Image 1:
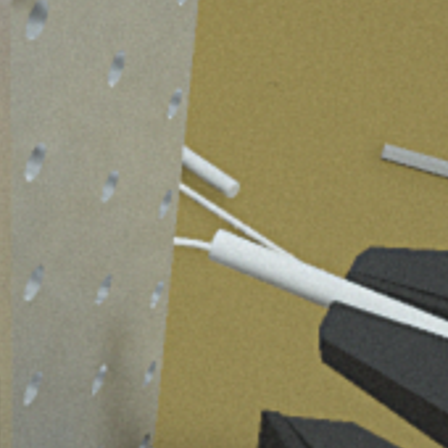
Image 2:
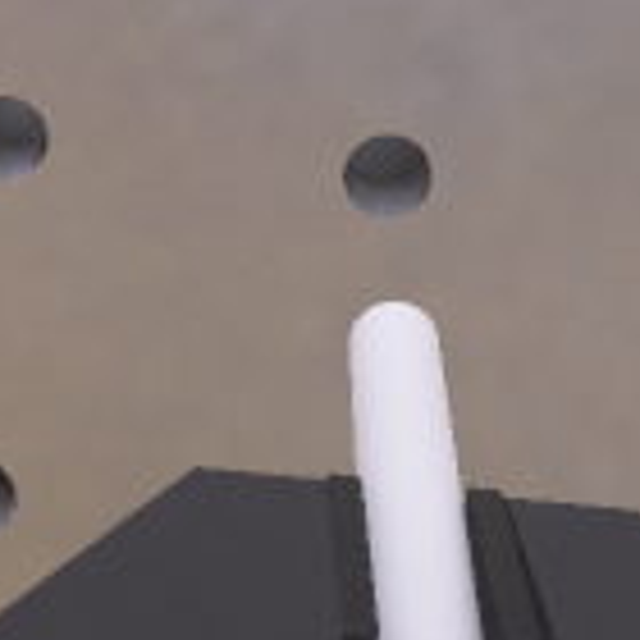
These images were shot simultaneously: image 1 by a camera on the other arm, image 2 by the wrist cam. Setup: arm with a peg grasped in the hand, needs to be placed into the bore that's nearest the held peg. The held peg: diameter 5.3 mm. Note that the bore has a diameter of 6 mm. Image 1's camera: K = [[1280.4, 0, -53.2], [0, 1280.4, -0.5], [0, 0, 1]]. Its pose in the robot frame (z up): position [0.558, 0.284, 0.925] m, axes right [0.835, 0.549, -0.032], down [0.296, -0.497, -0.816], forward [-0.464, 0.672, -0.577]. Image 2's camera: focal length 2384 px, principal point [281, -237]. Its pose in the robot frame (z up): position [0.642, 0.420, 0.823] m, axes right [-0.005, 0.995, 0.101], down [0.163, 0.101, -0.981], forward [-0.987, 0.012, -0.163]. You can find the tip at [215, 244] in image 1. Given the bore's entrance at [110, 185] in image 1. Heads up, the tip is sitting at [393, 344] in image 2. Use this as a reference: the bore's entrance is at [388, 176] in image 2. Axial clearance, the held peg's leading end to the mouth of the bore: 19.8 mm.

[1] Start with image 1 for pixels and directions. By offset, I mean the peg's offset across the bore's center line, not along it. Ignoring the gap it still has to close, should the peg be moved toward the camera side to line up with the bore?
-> Yes
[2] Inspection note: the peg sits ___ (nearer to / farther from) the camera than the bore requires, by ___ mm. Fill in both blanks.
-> Farther from, 2.5 mm
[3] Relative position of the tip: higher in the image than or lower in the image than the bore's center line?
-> Lower
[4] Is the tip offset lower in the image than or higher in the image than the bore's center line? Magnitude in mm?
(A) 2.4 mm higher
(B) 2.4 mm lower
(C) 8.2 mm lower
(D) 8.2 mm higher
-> B
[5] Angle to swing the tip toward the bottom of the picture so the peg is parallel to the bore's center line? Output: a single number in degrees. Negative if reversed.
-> 0
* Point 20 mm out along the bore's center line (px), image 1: [218, 229]
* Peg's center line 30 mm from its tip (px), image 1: [394, 318]
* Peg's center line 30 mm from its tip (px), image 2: [420, 602]
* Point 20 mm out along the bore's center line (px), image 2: [401, 289]
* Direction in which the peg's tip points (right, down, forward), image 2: [0.01, -0.16, 0.99]
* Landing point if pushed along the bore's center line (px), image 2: [381, 226]
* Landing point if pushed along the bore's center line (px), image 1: [109, 200]
